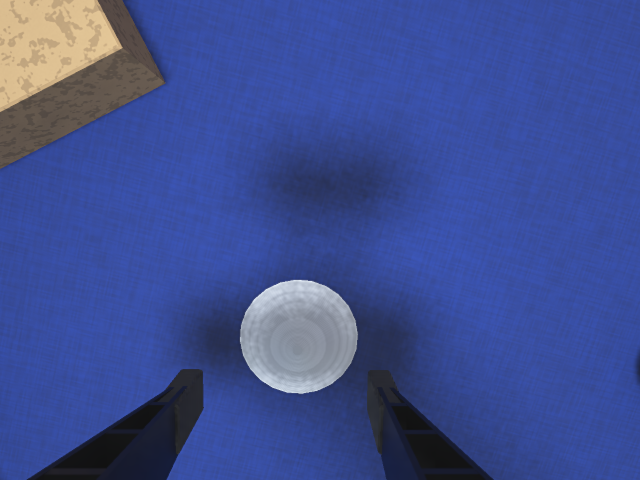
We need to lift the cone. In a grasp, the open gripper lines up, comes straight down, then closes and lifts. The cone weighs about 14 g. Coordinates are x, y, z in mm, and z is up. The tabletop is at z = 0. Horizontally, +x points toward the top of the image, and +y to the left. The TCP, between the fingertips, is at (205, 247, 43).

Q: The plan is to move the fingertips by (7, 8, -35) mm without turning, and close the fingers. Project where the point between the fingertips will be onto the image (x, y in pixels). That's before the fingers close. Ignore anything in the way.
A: (275, 338)

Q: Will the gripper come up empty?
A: Yes
